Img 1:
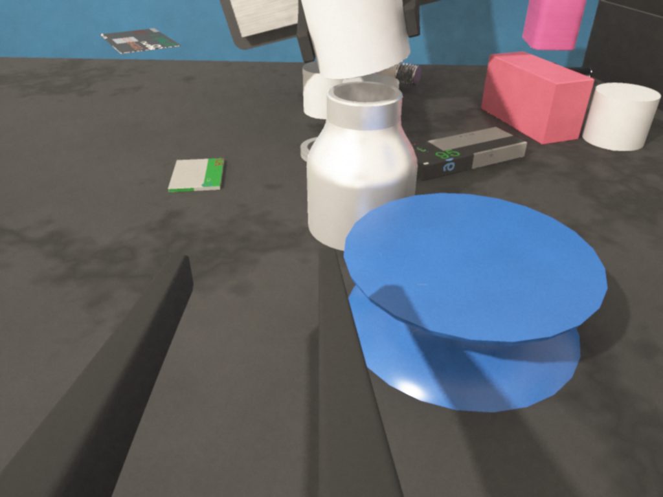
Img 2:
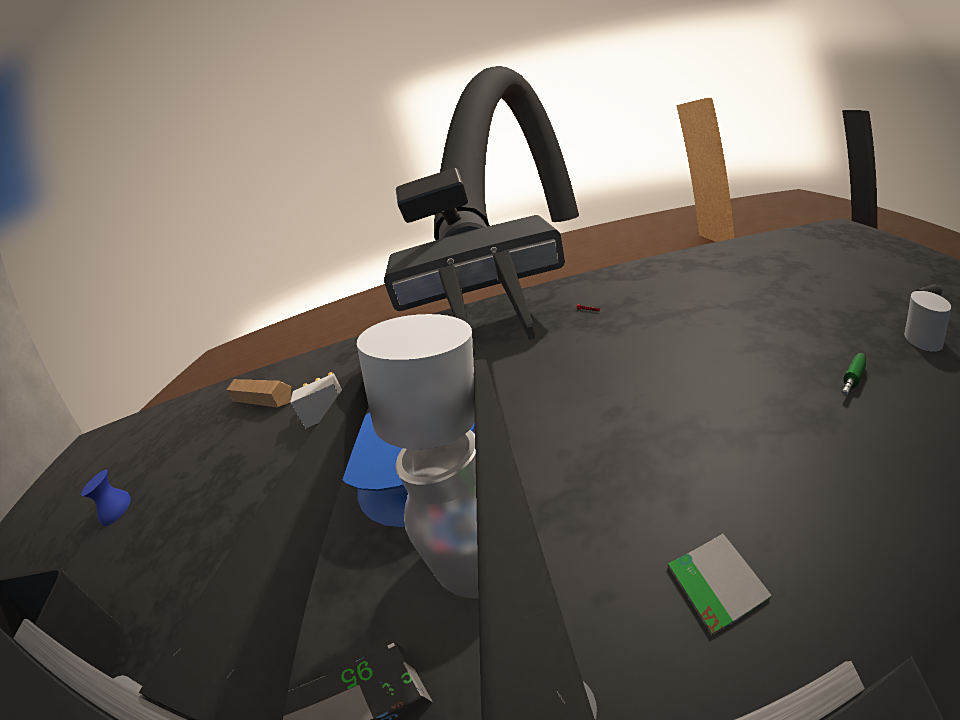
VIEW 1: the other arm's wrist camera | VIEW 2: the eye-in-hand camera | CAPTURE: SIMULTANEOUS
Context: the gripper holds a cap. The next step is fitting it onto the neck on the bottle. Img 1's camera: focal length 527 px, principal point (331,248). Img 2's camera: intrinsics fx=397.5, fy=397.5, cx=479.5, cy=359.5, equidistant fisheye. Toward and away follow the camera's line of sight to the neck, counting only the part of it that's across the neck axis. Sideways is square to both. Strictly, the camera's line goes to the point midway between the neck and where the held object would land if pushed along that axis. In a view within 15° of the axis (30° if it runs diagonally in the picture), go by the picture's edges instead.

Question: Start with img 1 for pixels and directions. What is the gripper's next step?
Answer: Tilt the cap's top 14.0° right, pivoting on its leading end. Move the cap 3.2 mm to the far side. Then push it straight on.
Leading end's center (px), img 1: (364,62)
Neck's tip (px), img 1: (364,92)
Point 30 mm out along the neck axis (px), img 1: (367,3)
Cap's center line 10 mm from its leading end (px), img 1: (358,33)
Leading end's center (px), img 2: (424,417)
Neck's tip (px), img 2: (435,451)
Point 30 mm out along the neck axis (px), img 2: (399,371)
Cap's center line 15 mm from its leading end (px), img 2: (418,374)
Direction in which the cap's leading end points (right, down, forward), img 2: [0.04, 0.90, 0.44]
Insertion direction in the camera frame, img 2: [0.28, 0.86, 0.44]
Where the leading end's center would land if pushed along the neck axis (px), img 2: (436,445)
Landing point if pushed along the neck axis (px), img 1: (363,94)
